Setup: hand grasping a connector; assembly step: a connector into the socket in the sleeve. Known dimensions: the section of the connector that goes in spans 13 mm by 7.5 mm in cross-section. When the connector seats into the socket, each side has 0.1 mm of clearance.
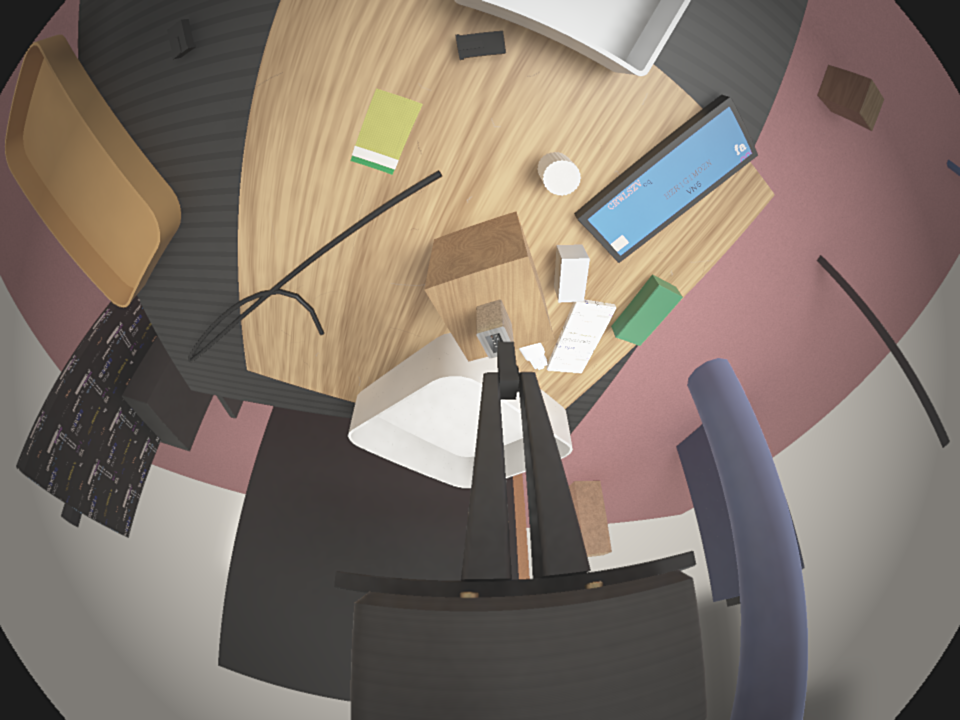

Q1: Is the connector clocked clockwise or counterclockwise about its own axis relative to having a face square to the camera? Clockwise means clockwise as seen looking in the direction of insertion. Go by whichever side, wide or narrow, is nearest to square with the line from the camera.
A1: Clockwise
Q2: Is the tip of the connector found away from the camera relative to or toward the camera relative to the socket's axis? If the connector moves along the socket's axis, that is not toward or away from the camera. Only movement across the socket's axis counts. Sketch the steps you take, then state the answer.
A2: Tip at (505, 350), socket at (496, 343)
Gap along the axis ≈ 12.3 mm
Pushed straight in, it lands at (503, 332)
Its miss has a component of 10.3 px toward the camera
Scale that way ≈ 1.4 px/mm
Offset = 10.3 / 1.4 = 7.4 mm
Answer: Toward
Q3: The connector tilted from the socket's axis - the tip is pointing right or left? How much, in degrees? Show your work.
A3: Tip at (505, 350)
20 mm back along its center line: (507, 384)
If it were straight, that would be at (508, 384)
The difference has a component of 0.2 px left
At about 2.3 px/mm, that's 0.2 / 2.3 = 0.1 mm
Its tail end leans asin(0.1 / 20) = 0° that way
Answer: 0°
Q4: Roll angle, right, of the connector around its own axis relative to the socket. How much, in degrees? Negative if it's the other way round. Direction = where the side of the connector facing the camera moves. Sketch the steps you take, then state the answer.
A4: Across its tip, its midline runs from (497, 350) to (513, 350)
Matched to the socket, that would run from (497, 352) to (512, 348)
So it's rolled about 21° right
Answer: 21
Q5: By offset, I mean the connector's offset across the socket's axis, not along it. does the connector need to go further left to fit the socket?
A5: yes
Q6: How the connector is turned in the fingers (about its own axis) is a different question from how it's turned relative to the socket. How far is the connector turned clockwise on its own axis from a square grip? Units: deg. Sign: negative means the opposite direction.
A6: 0
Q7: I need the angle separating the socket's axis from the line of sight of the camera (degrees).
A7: 46
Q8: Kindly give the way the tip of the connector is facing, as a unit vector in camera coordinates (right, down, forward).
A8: [-0.01, -0.76, 0.66]
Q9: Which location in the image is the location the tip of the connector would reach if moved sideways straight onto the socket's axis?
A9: (497, 361)
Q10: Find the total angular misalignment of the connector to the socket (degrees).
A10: 1
